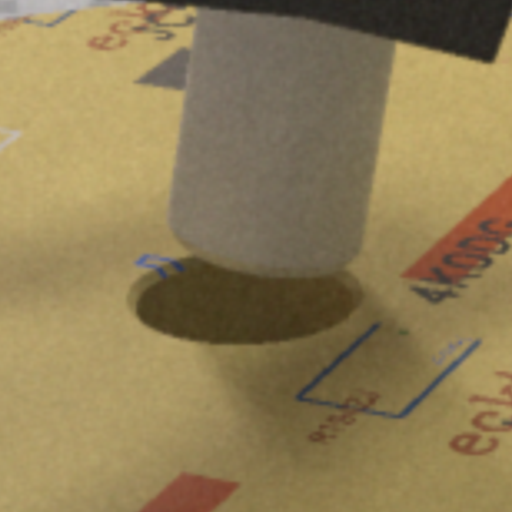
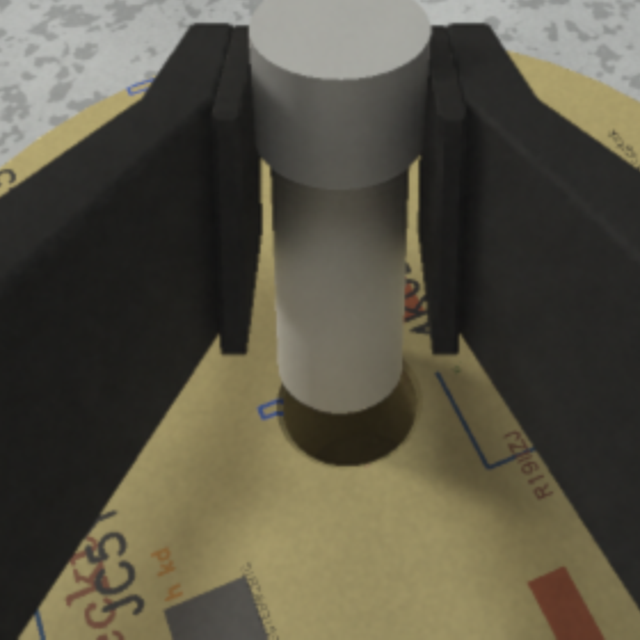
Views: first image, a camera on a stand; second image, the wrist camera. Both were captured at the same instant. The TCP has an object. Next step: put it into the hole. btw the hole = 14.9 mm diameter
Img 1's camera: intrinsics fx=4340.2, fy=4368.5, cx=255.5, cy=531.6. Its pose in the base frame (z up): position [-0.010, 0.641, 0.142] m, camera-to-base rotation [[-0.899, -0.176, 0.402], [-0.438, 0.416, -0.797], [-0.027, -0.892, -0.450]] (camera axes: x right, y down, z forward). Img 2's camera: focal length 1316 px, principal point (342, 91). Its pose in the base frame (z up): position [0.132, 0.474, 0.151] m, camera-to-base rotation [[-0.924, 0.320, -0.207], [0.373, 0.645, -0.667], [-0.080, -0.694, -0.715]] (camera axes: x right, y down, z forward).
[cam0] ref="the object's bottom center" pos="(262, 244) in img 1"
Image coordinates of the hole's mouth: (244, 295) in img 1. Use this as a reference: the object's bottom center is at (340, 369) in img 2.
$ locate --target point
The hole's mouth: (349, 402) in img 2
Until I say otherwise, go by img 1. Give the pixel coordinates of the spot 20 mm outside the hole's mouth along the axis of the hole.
(236, 16)

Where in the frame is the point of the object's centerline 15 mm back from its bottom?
(295, 34)

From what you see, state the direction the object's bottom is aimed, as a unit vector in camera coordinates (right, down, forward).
[-0.15, 0.90, 0.40]

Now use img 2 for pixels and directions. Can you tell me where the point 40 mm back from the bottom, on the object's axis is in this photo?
(339, 74)

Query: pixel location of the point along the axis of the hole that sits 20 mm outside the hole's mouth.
(333, 296)

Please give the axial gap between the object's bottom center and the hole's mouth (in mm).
2.8 mm

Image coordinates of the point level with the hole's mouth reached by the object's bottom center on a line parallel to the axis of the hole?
(342, 383)

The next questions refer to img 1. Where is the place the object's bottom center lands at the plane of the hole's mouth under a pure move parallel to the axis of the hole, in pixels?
(263, 282)

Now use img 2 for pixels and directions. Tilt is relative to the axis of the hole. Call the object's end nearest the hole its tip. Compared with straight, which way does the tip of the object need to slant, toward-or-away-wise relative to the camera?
Away from the camera

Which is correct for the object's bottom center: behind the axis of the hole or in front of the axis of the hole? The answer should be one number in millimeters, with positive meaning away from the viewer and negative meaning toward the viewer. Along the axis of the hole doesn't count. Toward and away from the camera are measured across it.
2.5

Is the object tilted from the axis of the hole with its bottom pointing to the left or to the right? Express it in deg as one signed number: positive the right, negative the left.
-6

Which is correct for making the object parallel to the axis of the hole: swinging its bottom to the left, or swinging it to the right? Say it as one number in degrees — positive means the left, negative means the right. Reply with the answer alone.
-6
